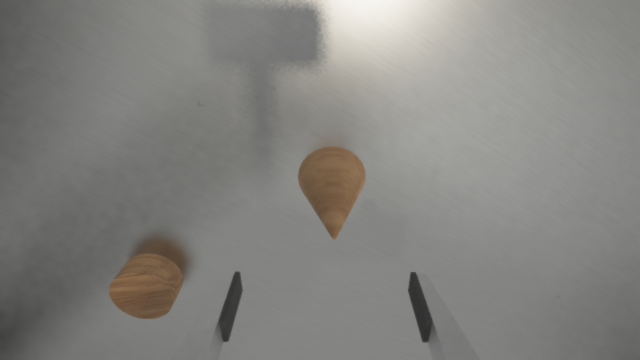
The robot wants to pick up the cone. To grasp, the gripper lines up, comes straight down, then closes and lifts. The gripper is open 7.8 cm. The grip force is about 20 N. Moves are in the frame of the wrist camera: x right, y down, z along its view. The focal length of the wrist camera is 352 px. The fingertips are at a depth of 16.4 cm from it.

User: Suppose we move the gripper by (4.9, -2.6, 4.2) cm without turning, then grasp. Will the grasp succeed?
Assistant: No
